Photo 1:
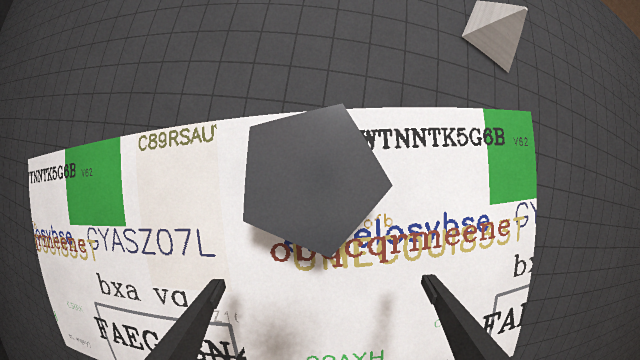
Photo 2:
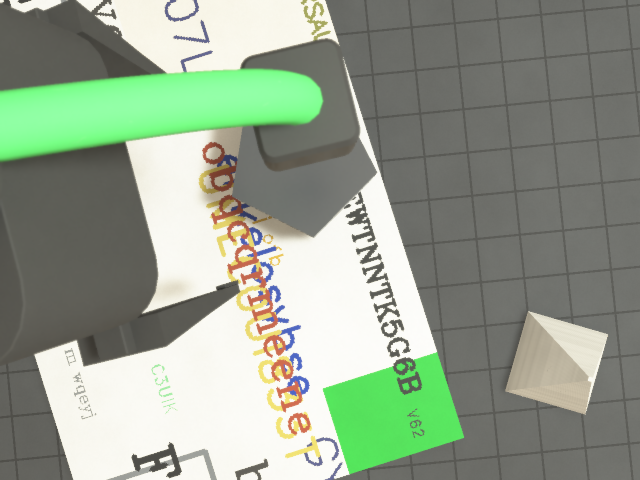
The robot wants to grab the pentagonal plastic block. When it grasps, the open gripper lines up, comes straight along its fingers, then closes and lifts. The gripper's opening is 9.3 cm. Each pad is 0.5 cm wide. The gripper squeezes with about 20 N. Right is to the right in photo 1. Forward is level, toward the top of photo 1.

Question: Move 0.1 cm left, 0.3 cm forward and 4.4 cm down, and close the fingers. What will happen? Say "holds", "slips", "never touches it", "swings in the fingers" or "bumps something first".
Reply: never touches it

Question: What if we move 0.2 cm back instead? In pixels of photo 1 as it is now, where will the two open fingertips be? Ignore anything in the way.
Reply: [225, 287] and [420, 283]
